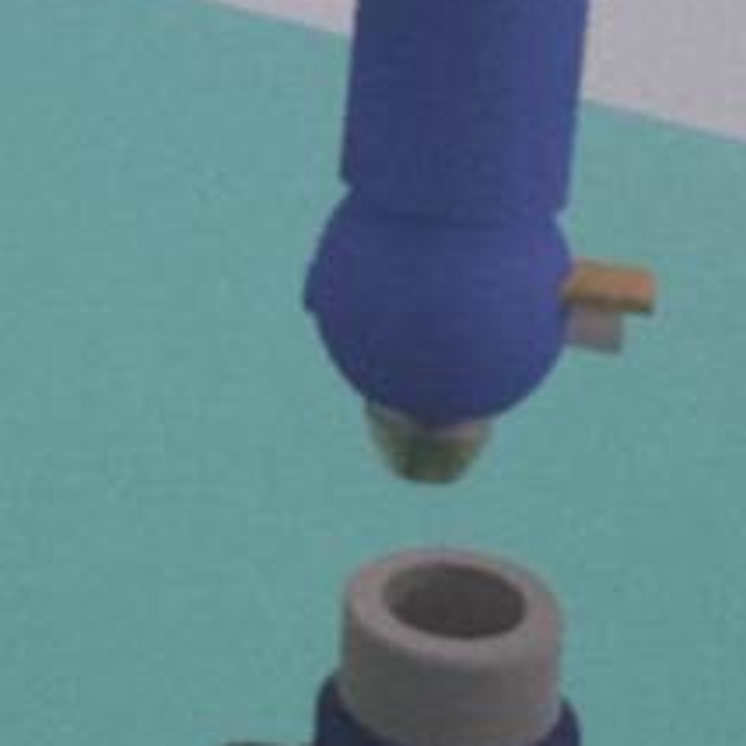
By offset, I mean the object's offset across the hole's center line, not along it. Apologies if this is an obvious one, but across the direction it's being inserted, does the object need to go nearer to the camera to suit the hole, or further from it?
further
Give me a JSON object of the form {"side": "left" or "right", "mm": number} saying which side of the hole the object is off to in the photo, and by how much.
{"side": "left", "mm": 2.5}
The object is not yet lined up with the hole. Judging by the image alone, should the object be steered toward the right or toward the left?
Toward the right
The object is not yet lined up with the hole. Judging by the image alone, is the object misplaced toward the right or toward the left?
Toward the left
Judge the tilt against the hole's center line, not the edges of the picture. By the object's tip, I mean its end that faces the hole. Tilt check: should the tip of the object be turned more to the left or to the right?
right
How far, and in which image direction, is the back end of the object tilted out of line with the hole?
2° to the right
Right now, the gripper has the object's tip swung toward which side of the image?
Left
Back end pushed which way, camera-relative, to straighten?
Toward the camera.
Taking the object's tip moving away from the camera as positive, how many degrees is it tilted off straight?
-2°
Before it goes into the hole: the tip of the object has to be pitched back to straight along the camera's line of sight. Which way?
Away from the lens
